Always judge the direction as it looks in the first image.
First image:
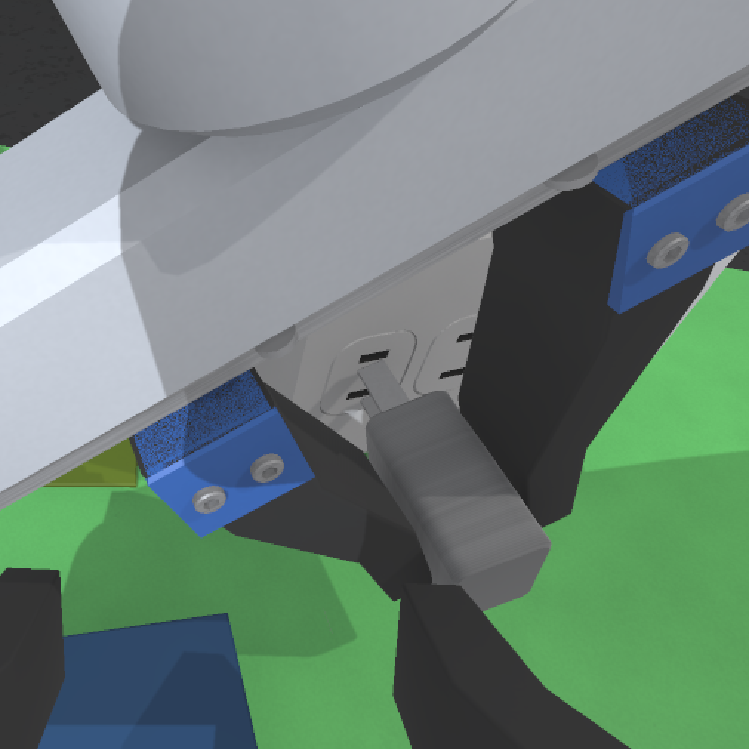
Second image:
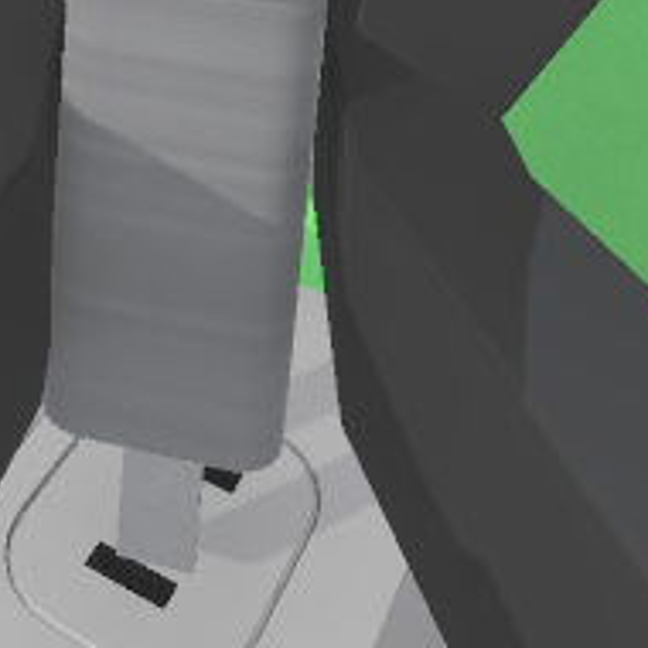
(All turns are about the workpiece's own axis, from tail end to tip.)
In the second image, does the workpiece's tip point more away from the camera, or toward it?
away
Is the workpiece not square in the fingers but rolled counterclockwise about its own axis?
no
